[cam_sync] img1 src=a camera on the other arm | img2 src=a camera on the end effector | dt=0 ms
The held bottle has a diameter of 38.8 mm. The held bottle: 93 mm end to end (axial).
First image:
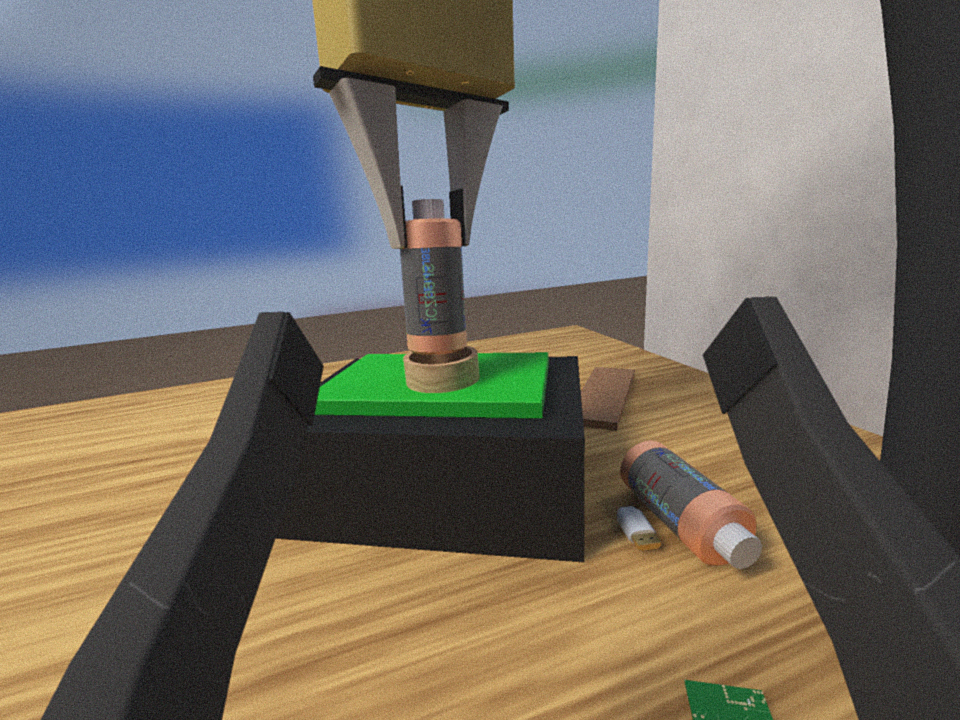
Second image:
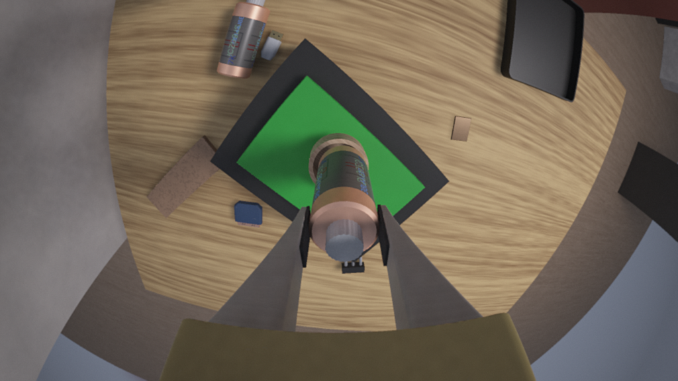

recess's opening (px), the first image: (440, 354)
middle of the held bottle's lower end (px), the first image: (437, 348)
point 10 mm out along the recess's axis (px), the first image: (439, 340)
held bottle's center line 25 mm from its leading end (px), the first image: (435, 311)
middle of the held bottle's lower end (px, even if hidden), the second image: (342, 167)
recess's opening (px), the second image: (338, 167)
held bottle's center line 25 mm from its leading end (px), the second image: (343, 182)
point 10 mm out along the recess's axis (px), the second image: (339, 172)
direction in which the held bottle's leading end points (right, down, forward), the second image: [0.00, -0.52, 0.86]
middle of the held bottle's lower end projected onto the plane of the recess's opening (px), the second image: (342, 164)
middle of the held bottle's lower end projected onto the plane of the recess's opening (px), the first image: (438, 356)
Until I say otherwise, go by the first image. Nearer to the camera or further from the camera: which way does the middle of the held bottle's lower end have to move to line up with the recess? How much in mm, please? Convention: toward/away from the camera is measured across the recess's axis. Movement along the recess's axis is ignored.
further, 3.6 mm
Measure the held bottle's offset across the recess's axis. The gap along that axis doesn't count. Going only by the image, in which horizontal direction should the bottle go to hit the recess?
Rightward
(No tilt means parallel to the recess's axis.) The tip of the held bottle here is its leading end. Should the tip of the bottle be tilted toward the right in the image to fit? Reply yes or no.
yes
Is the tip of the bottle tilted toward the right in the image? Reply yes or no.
no
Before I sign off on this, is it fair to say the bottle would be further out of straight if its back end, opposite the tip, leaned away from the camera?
Yes
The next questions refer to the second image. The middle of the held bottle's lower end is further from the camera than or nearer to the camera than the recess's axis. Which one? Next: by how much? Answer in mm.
nearer, 2.1 mm
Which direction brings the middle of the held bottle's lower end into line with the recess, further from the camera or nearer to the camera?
further
